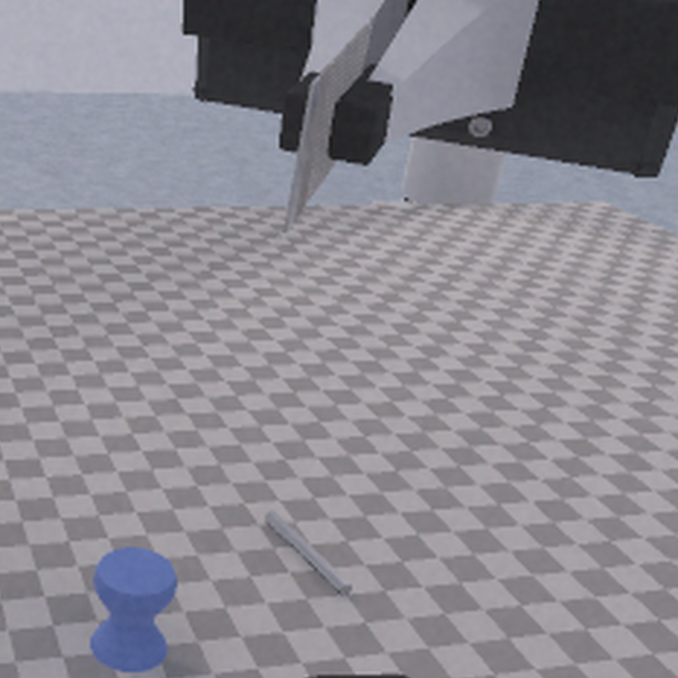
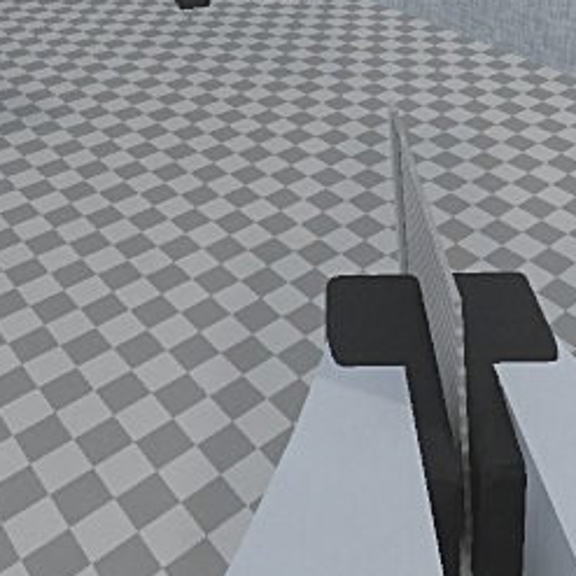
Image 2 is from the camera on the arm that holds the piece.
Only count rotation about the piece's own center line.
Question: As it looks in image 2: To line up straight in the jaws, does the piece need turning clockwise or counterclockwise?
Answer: clockwise
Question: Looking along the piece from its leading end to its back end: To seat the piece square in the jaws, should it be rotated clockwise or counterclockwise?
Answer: counterclockwise
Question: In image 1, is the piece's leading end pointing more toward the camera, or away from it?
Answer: toward
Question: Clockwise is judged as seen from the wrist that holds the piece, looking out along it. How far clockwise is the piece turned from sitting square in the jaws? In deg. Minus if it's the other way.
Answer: -3.5
